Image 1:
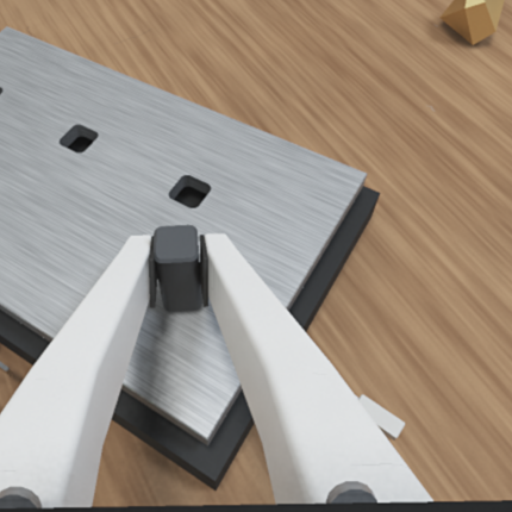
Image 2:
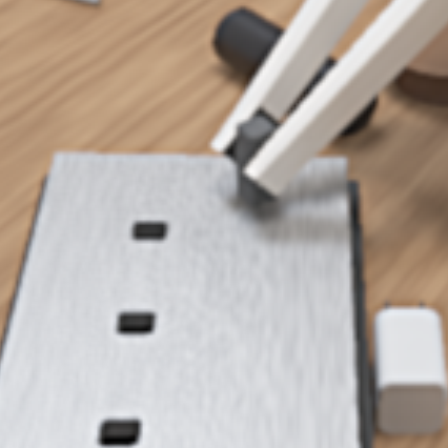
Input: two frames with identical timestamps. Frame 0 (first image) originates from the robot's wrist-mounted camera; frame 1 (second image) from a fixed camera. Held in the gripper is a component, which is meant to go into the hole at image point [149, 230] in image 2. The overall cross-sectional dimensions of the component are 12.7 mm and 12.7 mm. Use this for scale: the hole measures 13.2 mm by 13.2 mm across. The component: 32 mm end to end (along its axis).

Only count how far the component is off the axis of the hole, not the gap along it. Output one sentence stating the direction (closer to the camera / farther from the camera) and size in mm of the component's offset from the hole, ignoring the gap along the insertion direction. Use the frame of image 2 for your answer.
The component is 18.9 mm farther from the camera.
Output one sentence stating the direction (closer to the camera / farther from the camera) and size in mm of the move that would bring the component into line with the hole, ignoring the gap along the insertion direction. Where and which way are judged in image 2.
Move it 18.9 mm closer to the camera.
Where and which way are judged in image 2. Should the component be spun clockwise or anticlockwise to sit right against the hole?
clockwise
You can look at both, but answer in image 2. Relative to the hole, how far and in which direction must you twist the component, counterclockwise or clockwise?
Twist it 34° clockwise.
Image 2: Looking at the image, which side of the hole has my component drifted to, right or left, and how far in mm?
Right, 39.8 mm
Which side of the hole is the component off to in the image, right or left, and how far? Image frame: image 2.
Right, 39.8 mm
